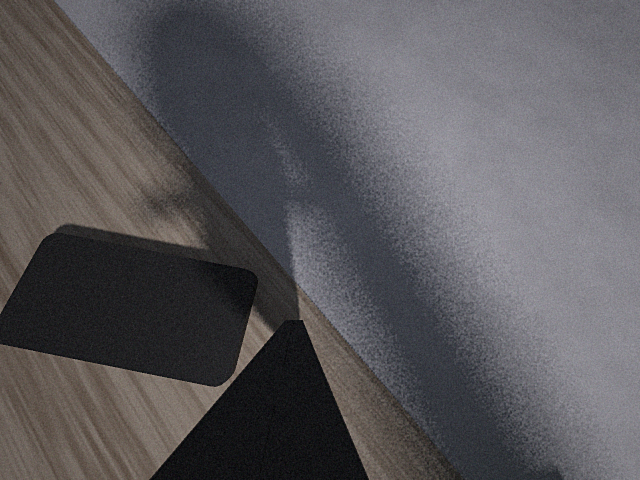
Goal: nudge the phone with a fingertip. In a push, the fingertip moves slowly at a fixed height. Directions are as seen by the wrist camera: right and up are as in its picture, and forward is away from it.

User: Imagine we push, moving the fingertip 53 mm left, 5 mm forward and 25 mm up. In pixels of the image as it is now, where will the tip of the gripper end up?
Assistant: [211, 289]

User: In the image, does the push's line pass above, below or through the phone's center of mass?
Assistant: Above it

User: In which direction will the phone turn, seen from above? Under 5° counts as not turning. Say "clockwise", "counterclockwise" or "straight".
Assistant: counterclockwise

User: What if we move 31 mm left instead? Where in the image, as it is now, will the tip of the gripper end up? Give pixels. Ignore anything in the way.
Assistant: [243, 333]

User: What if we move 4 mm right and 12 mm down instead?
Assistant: [300, 353]

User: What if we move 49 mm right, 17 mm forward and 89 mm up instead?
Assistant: [368, 192]

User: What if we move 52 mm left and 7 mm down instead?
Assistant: [209, 344]
